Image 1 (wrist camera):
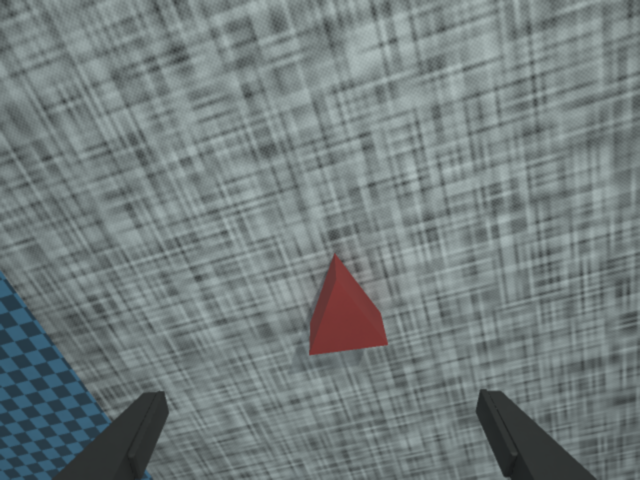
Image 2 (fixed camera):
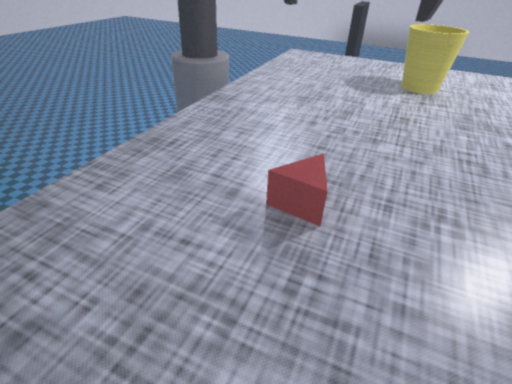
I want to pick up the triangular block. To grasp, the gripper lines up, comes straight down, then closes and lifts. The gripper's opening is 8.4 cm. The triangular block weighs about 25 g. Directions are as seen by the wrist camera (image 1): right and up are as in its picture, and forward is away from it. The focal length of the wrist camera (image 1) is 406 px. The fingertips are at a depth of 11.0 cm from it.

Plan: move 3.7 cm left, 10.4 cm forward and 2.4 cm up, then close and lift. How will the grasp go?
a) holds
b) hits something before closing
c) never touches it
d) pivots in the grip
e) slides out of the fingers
b

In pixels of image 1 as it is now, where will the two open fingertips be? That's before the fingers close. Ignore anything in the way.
(171, 277) and (330, 276)

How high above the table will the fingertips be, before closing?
1.4 cm

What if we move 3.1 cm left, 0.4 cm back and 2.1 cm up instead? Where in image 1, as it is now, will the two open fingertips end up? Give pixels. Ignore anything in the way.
(44, 327) and (365, 325)
